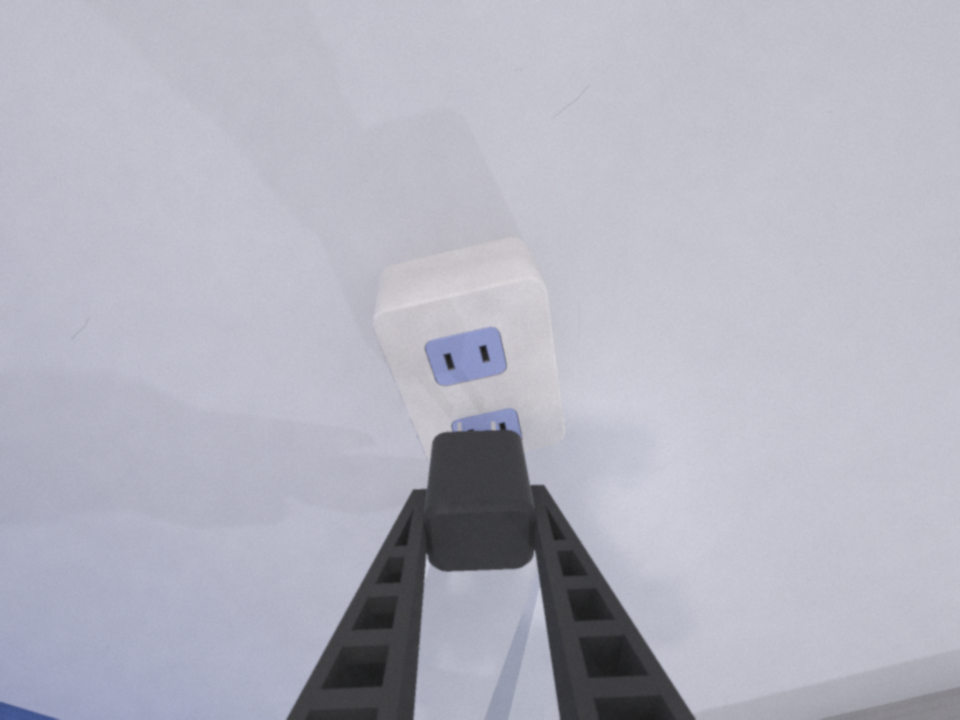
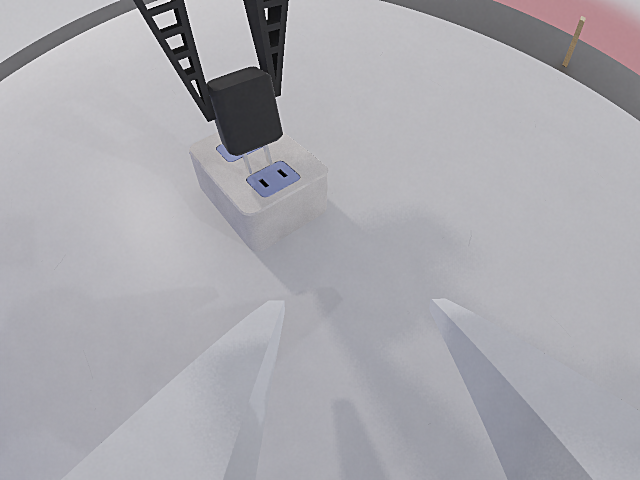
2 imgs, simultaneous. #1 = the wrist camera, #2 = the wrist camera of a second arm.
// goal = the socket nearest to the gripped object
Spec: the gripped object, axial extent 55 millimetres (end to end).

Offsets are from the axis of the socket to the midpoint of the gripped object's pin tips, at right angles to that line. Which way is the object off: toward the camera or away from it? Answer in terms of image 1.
Toward the camera, 8 mm.
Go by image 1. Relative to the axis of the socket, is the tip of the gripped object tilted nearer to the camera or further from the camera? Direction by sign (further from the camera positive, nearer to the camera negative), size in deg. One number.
11
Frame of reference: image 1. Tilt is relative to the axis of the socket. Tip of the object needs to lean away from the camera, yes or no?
No
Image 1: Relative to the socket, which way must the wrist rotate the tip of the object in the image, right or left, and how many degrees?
Left, 3 degrees
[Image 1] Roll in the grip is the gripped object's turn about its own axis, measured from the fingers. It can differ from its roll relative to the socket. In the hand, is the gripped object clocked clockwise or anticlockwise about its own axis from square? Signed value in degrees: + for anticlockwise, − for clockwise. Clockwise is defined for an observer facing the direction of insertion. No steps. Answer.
0
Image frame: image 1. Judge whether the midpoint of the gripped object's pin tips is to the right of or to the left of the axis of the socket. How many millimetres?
Left, 4 mm
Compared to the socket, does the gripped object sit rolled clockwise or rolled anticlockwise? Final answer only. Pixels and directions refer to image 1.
Clockwise
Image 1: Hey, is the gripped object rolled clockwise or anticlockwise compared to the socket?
Clockwise
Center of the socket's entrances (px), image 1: (487, 432)
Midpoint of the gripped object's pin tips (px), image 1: (476, 428)
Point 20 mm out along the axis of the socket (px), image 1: (493, 471)
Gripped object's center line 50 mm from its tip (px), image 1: (480, 528)
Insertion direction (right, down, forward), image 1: [-0.10, -0.59, 0.80]
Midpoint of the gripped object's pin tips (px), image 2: (259, 167)
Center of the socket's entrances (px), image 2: (273, 178)
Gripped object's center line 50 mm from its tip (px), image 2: (237, 86)
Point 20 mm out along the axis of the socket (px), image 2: (270, 150)
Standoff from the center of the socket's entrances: 5 mm
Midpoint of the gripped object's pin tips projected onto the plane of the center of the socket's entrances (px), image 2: (260, 173)
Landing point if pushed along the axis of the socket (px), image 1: (475, 420)
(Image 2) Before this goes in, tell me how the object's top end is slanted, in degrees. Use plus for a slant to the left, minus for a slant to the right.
+7°
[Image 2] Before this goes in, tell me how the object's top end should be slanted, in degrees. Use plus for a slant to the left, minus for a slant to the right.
-7°
